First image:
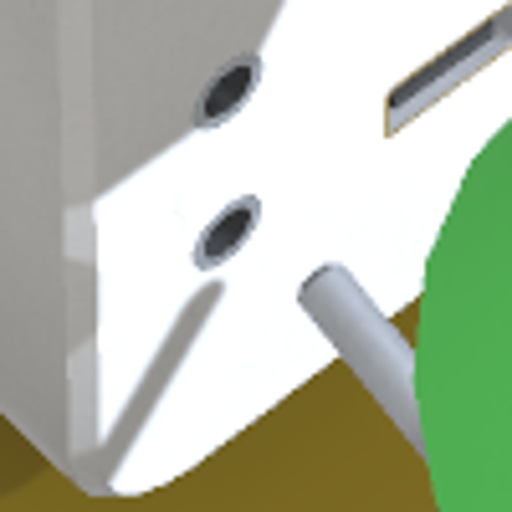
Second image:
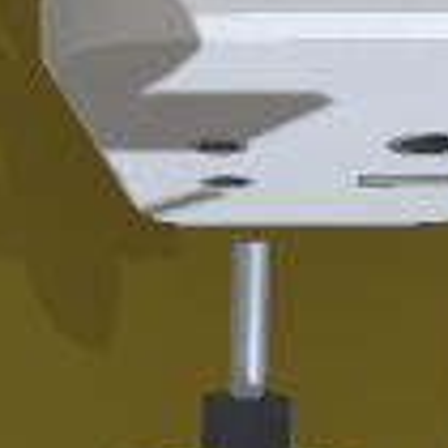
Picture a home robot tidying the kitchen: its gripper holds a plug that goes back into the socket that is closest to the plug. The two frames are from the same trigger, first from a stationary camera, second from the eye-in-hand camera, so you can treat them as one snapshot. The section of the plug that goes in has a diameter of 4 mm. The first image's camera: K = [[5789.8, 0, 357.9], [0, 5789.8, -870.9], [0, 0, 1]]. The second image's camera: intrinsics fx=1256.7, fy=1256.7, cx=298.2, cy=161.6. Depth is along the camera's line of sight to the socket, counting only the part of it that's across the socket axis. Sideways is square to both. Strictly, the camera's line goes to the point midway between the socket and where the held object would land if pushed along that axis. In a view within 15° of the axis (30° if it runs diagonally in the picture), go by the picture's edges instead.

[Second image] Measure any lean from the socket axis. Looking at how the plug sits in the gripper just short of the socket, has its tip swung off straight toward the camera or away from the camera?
Its tip has swung 15° toward the camera.
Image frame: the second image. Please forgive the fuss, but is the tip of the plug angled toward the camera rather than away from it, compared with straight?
Yes
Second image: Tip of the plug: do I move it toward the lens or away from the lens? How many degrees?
Away from the lens, 15°
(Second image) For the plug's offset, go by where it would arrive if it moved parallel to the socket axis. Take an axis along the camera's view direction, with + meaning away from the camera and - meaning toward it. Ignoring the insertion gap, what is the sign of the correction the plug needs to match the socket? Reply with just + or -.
-
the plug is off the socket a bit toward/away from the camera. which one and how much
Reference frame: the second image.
away, 1 mm
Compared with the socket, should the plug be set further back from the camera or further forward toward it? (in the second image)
Further forward
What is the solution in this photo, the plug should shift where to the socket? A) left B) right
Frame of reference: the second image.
A
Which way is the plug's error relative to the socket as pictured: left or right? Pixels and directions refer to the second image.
Right
